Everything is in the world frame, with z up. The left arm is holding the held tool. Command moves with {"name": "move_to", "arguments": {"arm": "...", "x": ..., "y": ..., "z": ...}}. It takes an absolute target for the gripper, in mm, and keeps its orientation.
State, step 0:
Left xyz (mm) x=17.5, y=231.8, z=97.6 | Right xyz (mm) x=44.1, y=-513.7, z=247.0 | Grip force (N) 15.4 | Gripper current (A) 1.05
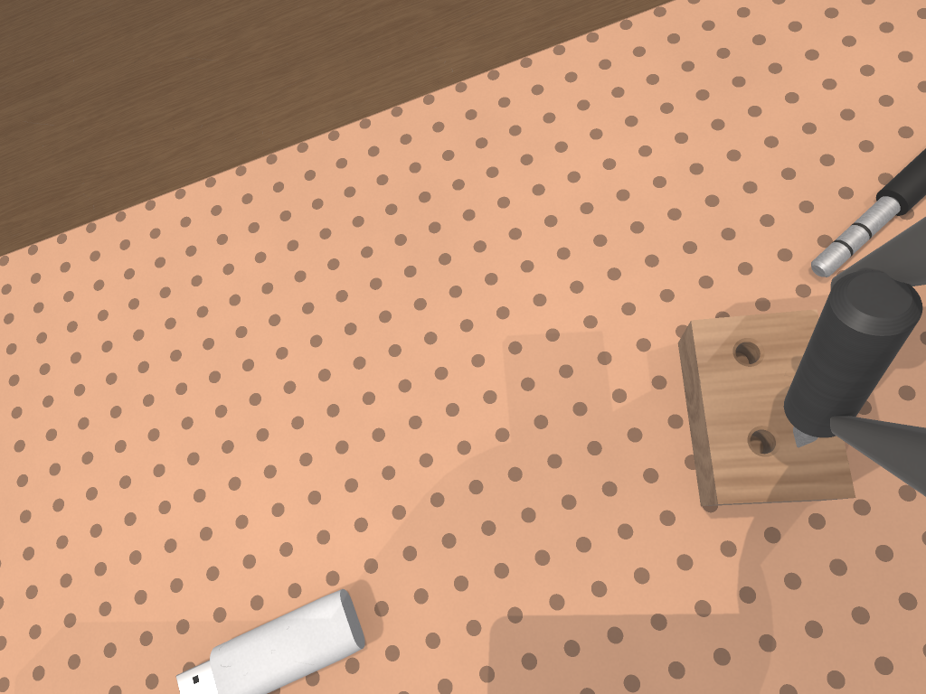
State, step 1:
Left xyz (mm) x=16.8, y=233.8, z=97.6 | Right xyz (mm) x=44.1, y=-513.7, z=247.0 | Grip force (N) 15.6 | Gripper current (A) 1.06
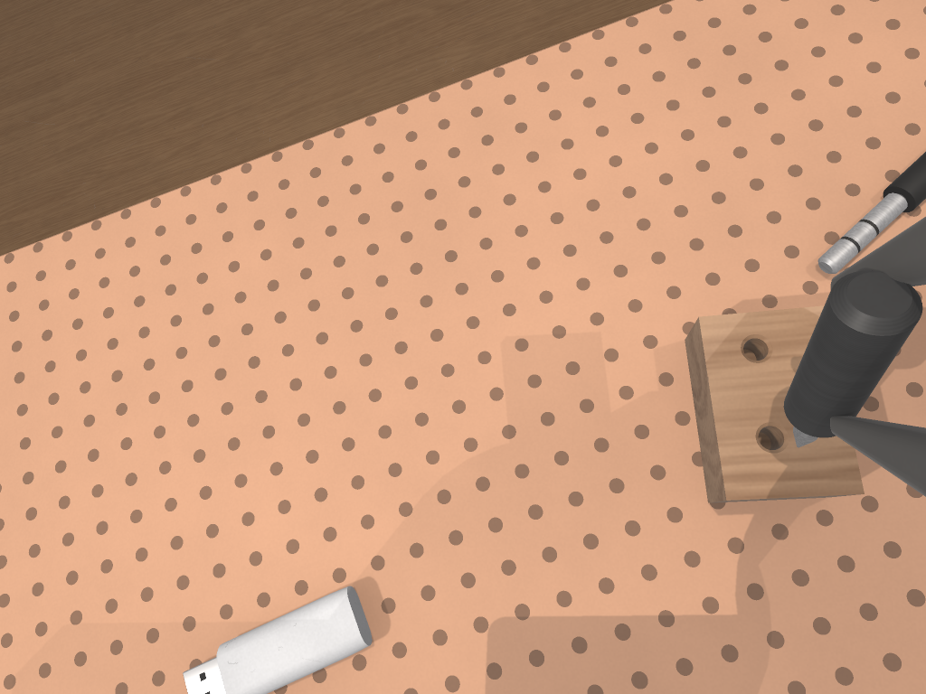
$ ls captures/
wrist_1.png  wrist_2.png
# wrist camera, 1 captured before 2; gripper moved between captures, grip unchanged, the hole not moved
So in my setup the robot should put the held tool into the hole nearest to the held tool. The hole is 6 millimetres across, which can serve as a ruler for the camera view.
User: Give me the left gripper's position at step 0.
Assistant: x=17.5, y=231.8, z=97.6
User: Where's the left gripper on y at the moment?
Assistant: 233.8
